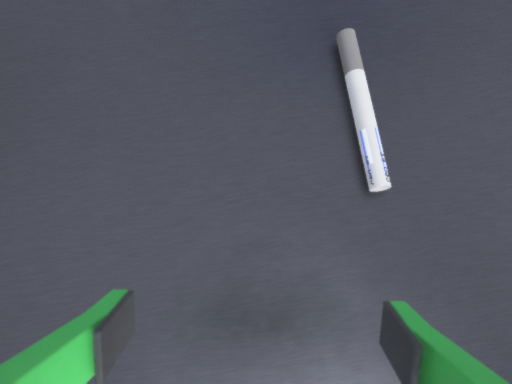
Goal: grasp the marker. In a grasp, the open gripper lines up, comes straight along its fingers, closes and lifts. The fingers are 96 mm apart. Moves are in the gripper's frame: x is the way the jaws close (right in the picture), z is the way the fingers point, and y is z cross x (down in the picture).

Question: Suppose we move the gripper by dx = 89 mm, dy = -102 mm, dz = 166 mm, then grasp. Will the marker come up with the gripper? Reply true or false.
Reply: true

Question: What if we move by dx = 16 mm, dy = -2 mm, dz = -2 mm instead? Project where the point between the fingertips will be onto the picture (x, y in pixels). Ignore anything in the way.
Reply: (300, 316)

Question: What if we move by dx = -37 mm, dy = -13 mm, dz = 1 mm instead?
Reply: (163, 281)

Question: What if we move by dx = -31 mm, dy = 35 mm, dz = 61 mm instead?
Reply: (204, 315)

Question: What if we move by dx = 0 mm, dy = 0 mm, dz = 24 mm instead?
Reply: (258, 289)

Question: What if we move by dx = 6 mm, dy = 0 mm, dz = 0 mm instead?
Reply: (271, 317)

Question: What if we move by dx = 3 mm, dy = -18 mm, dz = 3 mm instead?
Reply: (267, 269)

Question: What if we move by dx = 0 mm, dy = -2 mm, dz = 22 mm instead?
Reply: (258, 286)

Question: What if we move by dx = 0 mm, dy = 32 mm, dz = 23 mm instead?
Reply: (255, 353)
